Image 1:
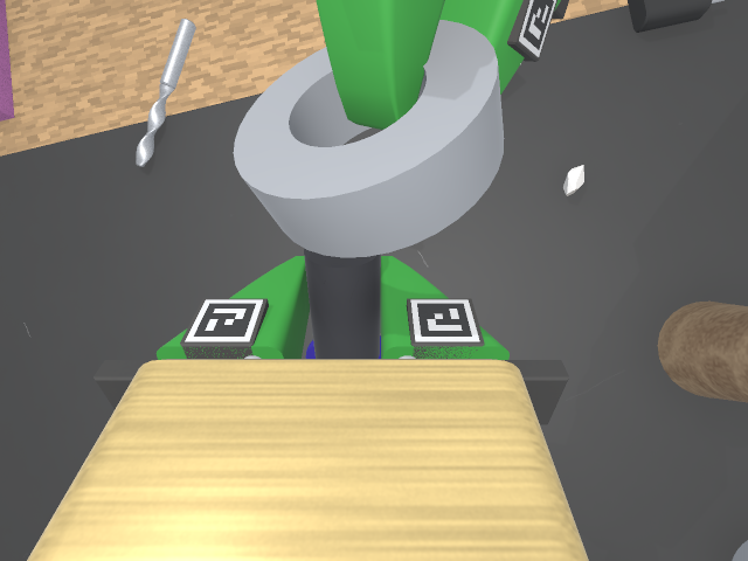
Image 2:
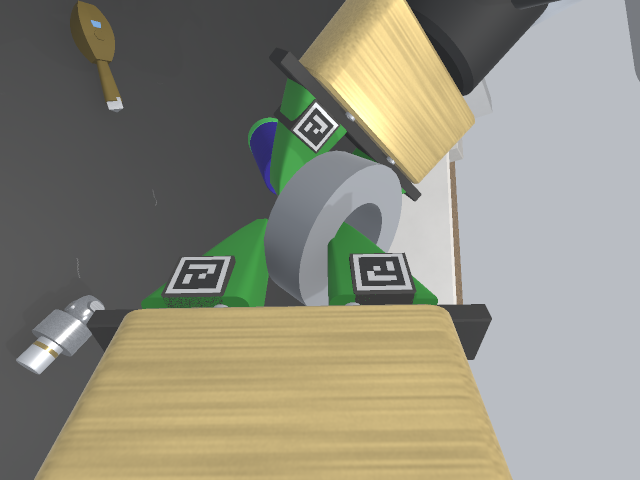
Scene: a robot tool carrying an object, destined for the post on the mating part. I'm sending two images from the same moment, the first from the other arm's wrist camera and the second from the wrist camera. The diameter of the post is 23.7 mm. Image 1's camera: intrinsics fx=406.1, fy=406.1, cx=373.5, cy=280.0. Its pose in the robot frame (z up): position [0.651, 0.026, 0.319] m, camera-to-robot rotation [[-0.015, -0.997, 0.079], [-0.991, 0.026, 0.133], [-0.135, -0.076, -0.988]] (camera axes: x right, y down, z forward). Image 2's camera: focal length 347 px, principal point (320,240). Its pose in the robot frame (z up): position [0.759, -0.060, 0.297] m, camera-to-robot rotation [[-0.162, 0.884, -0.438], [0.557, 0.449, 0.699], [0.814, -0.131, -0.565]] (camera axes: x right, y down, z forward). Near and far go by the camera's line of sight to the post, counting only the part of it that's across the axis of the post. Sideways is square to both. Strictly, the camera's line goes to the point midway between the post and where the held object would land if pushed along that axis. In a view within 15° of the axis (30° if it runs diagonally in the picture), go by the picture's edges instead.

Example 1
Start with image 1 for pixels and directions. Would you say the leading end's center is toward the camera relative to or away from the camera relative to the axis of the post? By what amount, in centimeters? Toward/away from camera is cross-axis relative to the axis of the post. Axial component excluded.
Toward, 0.6 cm
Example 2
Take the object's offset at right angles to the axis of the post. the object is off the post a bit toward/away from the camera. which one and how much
toward, 6 mm
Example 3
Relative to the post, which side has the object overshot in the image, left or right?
Right
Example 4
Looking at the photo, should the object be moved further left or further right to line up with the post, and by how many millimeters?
Further left, 11 mm
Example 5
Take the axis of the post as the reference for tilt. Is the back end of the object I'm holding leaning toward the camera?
Yes.
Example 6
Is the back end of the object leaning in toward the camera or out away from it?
toward
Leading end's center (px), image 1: (380,162)
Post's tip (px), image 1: (342,247)
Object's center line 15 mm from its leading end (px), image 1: (360,112)
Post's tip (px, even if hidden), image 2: (310,212)
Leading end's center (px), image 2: (321,224)
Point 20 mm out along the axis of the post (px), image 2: (323,234)
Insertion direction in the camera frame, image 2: [-0.31, -0.58, 0.76]
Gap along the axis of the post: 2.8 cm
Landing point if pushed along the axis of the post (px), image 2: (302,192)
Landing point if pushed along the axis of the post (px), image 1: (379,256)
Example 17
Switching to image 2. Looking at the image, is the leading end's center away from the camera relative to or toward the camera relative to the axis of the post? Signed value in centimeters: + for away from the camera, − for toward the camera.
-1.3
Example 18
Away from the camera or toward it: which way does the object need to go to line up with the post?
away
